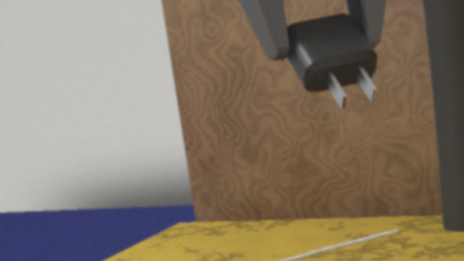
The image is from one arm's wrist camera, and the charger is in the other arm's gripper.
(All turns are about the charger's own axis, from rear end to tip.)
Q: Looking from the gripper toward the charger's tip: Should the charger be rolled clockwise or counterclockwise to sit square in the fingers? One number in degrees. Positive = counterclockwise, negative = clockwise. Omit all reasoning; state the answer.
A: 5.6
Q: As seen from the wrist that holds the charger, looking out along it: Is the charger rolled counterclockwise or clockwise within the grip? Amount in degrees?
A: 5.6 degrees clockwise
